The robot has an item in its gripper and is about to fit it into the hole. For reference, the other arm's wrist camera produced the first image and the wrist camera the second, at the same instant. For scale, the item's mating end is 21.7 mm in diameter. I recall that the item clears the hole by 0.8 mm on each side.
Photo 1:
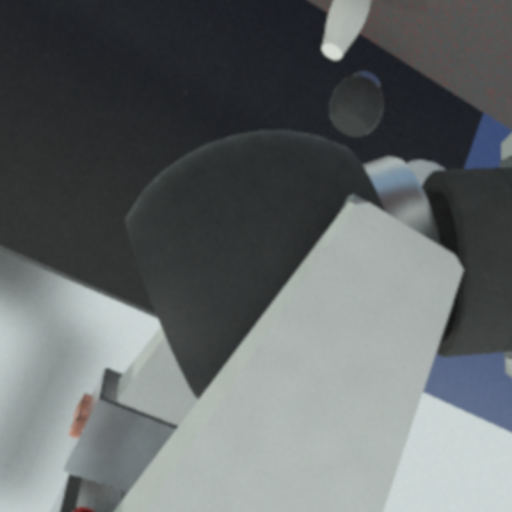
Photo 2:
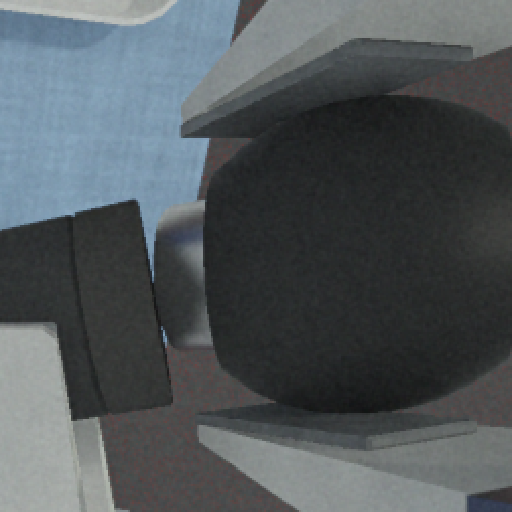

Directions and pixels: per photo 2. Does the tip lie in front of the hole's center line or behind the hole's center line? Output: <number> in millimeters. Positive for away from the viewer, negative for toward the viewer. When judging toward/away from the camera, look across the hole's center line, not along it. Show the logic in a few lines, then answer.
Photo 2: tip at (173, 280), hole at (155, 303)
Photo 1: tip at (412, 222), hole at (434, 265)
Let g be the gap along the axis, d the offset away from photo 2's camera, and s the offset downward in photo 2
s ≈ -2.8 mm
In photo 2 it looks 3.1 mm out along the axis: 1.0 g + 0.02 d = 3.1
In photo 1 it looks -7.0 mm across the axis (down is positive): -0.98 d + 0.19 s = -7.0
Solving: g = 3.0 mm, d = 6.6 mm
=> 6.6
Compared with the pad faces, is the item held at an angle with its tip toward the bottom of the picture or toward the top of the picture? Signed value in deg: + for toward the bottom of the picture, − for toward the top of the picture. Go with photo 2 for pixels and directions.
0
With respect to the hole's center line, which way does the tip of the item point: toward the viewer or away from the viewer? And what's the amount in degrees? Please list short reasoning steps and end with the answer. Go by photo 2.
If it were straight, the item would be seen about 91° from end-on
It's seen about 76° from end-on
Its rear end leans 91 - 76 = 15° toward the viewer, so its tip points away from the viewer
=> 15° away
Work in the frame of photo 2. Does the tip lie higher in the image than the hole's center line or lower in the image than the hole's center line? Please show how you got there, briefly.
Tip at (173, 280), hole at (155, 303)
Gap along the axis ≈ 3.0 mm
Pushed straight in, it lands at (153, 284)
Its miss has a component of 19.2 px toward the top of the picture
Scale that way ≈ 6.89 px/mm
Offset = 19.2 / 6.89 = 2.8 mm
=> Higher
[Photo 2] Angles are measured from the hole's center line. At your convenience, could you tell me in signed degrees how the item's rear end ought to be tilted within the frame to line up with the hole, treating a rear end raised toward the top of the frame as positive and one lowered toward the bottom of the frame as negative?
+6°
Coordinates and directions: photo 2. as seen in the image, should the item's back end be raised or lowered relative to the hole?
it should be raised.
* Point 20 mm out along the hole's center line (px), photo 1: (309, 273)
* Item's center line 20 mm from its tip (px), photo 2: (318, 265)
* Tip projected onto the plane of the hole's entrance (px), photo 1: (430, 221)
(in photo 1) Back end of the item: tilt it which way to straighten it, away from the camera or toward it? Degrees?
Away from the camera, 3°
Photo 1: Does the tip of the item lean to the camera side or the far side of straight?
It leans to the far side, by 3°.
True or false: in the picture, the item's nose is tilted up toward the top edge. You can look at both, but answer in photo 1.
True
